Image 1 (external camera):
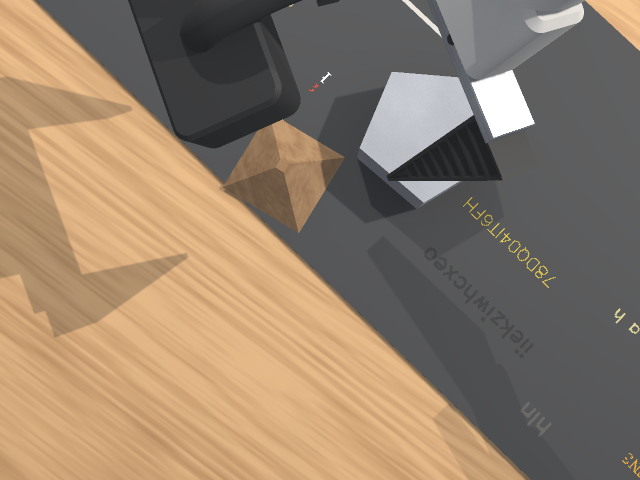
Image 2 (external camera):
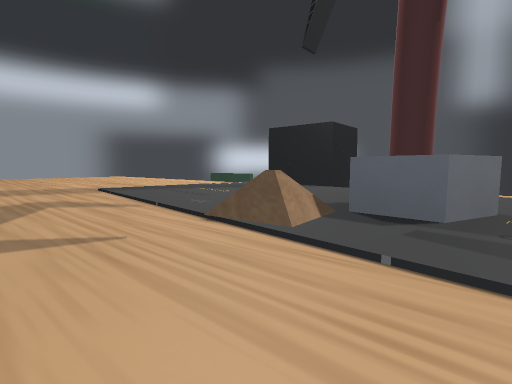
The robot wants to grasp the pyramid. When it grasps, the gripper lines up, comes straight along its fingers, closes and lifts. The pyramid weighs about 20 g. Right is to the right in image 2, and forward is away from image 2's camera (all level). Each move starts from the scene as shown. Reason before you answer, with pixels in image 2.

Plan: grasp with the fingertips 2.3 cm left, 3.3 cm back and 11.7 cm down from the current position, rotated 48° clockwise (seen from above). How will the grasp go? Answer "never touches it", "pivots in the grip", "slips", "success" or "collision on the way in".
Open fingertips: [278, 224] and [337, 201]
Their height above the table: 0.3 cm
Way in: a finger hits the pentagonal plastic block at [365, 157].
Answer: collision on the way in

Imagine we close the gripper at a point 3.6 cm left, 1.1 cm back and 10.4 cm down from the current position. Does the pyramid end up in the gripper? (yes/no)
Open fingertips: [263, 181] and [325, 191]
Their height above the table: 1.6 cm
Way in: clear.
The fingers overlap it by 0.5 cm from their tips.
They meet a corner or a slope.
That's too steep for friction to hold.
Answer: no
